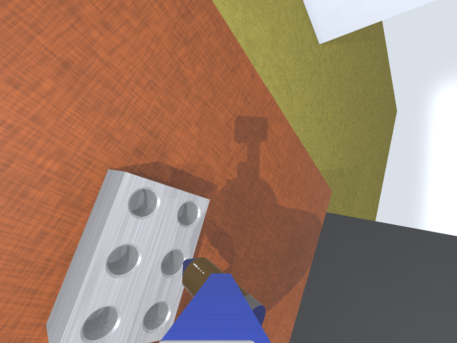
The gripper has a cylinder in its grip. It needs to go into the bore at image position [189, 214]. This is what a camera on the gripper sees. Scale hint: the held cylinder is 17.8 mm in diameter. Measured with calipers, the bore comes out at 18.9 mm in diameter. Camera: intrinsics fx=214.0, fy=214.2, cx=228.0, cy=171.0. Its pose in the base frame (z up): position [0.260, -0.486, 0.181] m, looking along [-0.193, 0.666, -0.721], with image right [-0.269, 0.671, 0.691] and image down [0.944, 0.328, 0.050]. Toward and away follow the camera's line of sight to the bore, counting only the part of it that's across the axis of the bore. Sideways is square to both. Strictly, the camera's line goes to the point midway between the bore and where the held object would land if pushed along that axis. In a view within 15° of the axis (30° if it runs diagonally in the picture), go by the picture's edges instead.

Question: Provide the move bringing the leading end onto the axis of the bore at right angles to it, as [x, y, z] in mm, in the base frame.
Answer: [-24.4, 21.6, 0.0]
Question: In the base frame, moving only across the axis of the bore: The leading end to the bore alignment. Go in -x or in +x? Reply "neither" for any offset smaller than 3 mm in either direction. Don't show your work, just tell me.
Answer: -x
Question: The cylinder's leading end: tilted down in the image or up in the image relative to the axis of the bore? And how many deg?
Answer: up, 9 degrees
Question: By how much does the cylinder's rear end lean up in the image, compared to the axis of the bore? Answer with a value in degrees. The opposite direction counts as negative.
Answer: -9
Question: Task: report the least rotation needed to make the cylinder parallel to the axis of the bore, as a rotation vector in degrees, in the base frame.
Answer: [4, -10, 0]
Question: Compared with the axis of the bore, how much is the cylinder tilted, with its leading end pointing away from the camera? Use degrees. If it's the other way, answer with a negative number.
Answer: -6
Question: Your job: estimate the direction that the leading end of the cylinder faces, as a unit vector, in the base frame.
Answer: [-0.17, -0.07, -0.98]
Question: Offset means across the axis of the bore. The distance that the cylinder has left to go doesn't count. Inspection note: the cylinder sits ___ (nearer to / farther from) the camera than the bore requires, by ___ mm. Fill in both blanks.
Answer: Nearer to, 16.1 mm
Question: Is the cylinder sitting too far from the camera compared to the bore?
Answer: No
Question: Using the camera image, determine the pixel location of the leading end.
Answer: [185, 262]
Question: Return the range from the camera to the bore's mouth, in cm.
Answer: 17.6 cm
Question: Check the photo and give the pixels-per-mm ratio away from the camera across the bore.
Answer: 1.0
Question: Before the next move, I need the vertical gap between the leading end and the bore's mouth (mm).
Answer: 40.4 mm
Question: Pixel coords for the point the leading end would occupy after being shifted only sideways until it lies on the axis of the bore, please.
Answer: [223, 226]
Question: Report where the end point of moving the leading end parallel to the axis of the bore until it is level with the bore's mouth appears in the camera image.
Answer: [154, 242]
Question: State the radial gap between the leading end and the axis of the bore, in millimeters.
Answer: 32.5 mm
